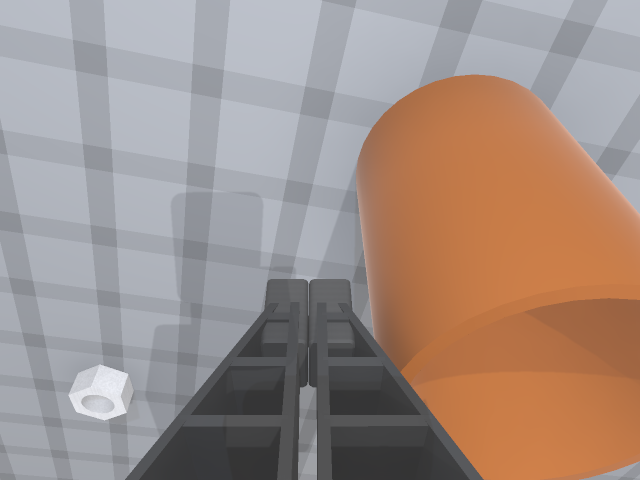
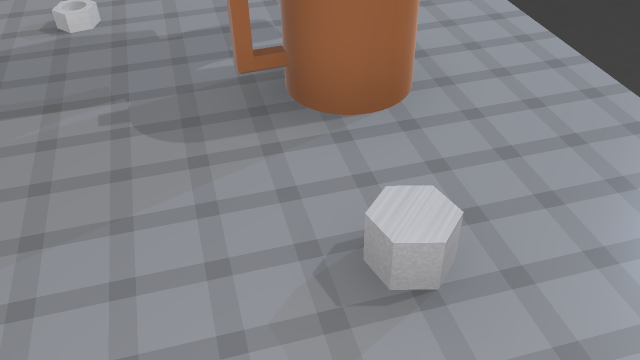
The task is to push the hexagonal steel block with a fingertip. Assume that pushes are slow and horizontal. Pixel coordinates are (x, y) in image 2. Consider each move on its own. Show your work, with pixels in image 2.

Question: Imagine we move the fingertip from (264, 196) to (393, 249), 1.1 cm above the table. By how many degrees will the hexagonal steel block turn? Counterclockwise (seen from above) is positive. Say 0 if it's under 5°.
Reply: Center of mass: (411, 236)
Looking along the push, its line passes 0.9 cm right of the center of mass.
Pushing on the right turns it counterclockwise.
Answer: 48

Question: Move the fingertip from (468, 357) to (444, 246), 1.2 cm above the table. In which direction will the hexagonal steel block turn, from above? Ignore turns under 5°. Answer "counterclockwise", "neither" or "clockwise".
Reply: Center of mass: (411, 236)
Looking along the push, its line passes 1.2 cm right of the center of mass.
Pushing on the right turns it counterclockwise.
Answer: counterclockwise
